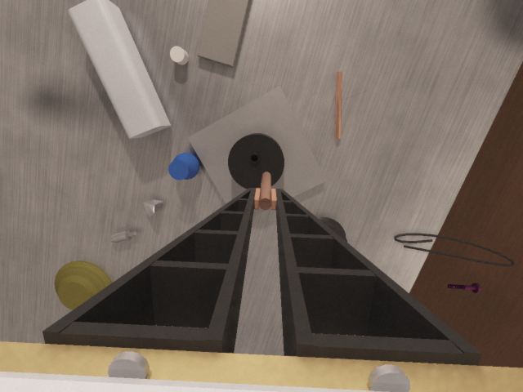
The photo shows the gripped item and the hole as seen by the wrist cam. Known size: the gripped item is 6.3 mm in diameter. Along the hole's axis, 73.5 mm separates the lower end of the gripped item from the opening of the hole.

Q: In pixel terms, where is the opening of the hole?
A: (254, 158)
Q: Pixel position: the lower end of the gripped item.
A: (266, 176)
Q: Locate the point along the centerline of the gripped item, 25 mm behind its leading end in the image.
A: (266, 184)
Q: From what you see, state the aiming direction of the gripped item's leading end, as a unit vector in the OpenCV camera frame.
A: [0.03, -0.28, 0.96]
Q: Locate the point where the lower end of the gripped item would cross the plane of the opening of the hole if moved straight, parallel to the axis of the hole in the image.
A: (268, 161)
